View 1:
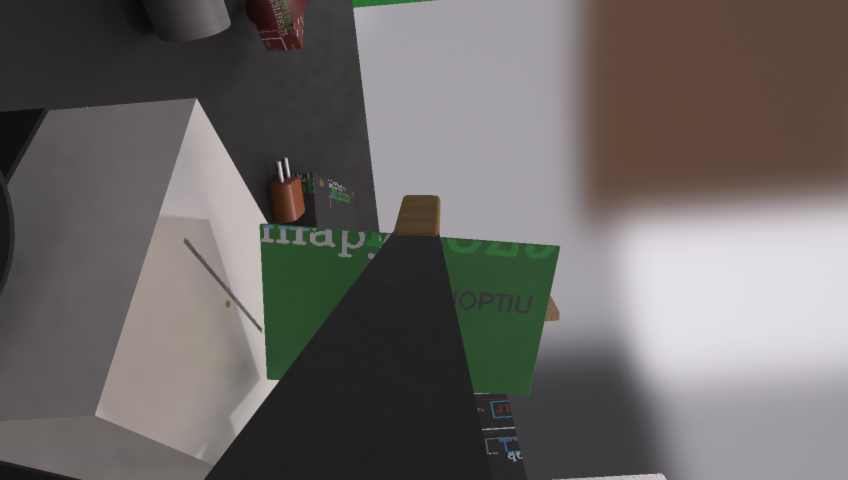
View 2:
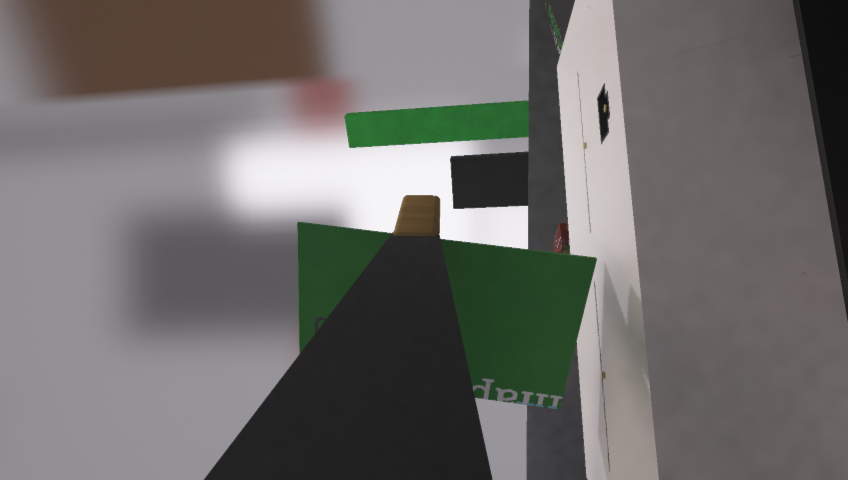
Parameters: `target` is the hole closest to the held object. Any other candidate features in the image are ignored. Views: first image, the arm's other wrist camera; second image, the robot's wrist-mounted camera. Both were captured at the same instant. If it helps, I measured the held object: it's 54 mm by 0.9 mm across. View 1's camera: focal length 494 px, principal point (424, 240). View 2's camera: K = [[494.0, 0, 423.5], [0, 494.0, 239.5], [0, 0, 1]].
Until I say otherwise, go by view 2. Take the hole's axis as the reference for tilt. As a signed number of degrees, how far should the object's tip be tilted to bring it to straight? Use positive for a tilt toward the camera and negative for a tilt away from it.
+5°

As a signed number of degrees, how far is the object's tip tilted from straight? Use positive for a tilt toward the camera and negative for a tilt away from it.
-5°

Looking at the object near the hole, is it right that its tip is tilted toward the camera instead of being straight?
No

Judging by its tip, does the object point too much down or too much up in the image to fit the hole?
down

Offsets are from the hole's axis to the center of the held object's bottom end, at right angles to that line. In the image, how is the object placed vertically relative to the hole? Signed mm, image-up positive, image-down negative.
+10.3 mm

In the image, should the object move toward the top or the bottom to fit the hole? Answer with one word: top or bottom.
bottom
